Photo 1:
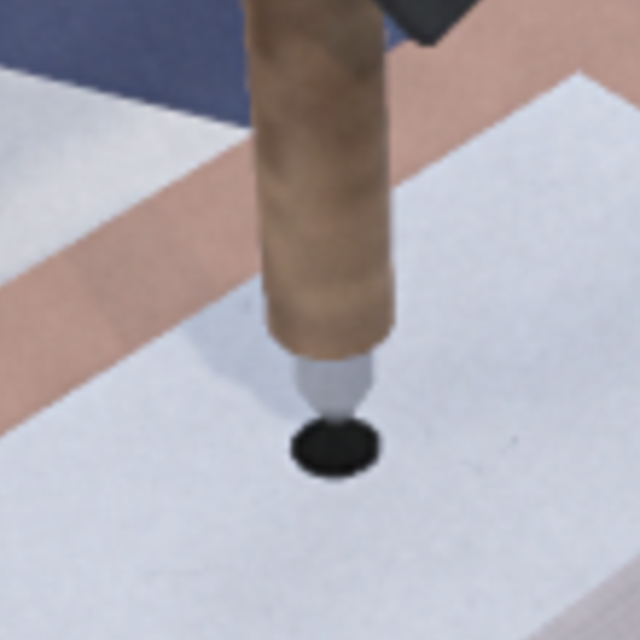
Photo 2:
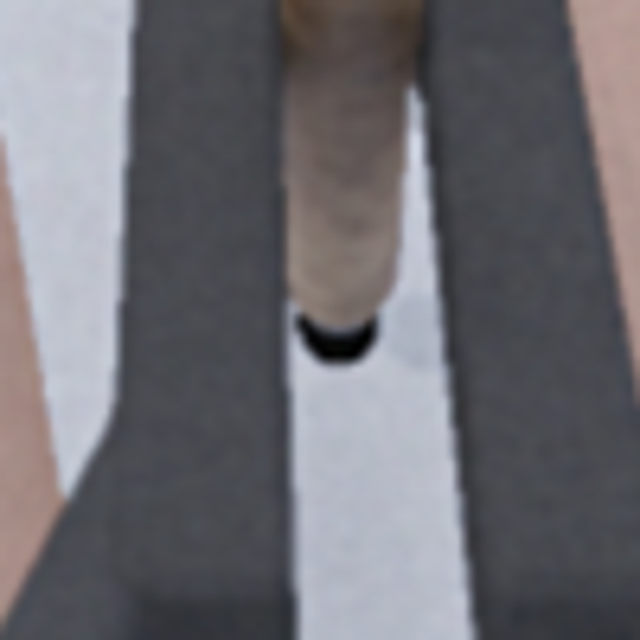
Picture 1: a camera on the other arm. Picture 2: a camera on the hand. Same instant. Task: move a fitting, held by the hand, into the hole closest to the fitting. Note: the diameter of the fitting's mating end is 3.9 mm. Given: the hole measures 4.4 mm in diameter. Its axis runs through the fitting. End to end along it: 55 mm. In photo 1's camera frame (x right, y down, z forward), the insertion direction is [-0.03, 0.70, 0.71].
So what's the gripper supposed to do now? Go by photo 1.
It's lined up and straight, so guide it straight in.
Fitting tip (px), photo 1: (335, 408)
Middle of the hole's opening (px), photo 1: (336, 446)
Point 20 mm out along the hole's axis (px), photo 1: (318, 119)
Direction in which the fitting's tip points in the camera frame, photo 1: [-0.03, 0.70, 0.71]
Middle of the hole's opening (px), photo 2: (337, 324)
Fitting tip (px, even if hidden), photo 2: (337, 307)
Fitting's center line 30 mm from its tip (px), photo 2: (348, 53)
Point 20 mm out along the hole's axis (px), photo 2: (344, 166)
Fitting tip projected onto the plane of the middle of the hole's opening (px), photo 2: (337, 325)
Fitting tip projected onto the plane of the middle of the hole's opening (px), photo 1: (337, 446)
